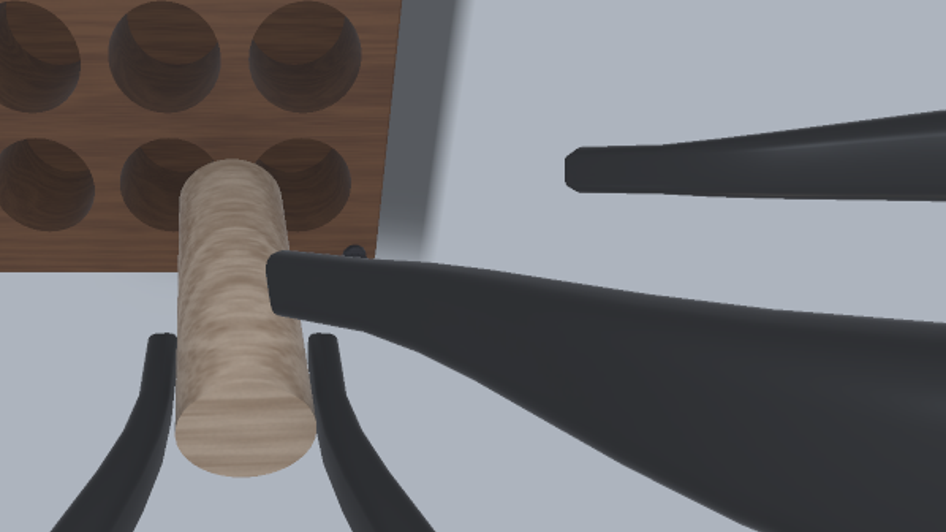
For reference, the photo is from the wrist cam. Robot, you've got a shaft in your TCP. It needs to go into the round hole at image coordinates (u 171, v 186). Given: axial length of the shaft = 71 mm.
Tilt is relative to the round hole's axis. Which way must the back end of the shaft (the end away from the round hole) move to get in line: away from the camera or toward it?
Toward it
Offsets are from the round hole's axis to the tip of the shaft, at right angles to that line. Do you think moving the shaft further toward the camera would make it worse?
No
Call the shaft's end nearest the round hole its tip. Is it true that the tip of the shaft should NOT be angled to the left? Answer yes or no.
yes
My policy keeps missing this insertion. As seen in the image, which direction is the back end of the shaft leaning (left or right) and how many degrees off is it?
Right, 4 degrees
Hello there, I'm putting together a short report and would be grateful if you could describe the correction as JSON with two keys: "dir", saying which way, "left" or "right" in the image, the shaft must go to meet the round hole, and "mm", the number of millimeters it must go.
{"dir": "left", "mm": 14.5}
